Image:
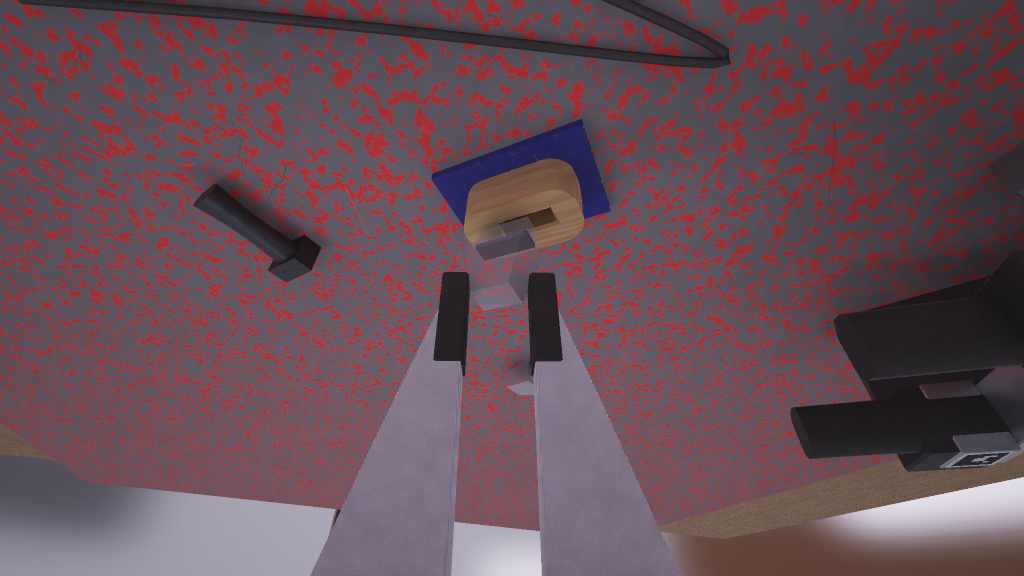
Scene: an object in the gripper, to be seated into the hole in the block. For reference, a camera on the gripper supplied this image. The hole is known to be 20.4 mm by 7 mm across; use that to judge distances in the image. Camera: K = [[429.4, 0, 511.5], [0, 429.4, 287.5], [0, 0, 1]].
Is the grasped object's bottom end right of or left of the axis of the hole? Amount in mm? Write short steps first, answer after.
Tip at [507, 229], hole at [527, 223]
Gap along the axis ≈ 2.1 mm
Pushed straight in, it lands at [508, 225]
Its miss has a component of 19.3 px left
Scale that way ≈ 2.73 px/mm
Offset = 19.3 / 2.73 = 7.1 mm
=> 7.1 mm left
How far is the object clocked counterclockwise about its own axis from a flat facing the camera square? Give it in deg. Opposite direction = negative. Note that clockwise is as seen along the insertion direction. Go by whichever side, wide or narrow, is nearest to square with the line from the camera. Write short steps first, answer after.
Across its tip, its midline runs from [485, 236] to [531, 222]
Square to the camera, that would run from [482, 224] to [533, 234]
So it's rolled about 34° counterclockwise
=> 34
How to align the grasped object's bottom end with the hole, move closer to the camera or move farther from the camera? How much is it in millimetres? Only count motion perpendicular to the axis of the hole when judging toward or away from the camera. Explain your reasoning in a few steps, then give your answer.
Tip at [507, 229], hole at [527, 223]
Gap along the axis ≈ 2.1 mm
Pushed straight in, it lands at [508, 225]
Its miss has a component of 2.4 px farther from the camera
Scale that way ≈ 2.03 px/mm
Offset = 2.4 / 2.03 = 1.2 mm
=> 1.2 mm closer
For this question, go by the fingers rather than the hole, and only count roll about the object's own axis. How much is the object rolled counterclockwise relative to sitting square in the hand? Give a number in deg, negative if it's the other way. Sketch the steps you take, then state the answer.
Across its tip, its midline runs from [485, 236] to [531, 222]
Square in the fingers, that would run from [481, 227] to [533, 232]
So it's rolled about 28° counterclockwise
=> 28
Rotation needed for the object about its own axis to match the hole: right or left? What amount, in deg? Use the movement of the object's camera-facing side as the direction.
3° right
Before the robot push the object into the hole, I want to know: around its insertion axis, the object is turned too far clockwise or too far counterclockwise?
Too far counterclockwise
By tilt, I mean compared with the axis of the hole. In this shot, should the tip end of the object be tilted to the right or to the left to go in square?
It should be tilted to the left.
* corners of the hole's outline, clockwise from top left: [498, 225], [550, 208], [557, 222], [505, 237]
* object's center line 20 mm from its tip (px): [500, 270]
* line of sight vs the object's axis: 43°
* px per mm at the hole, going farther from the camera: 2.0
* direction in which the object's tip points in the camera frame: [0.12, -0.76, 0.64]
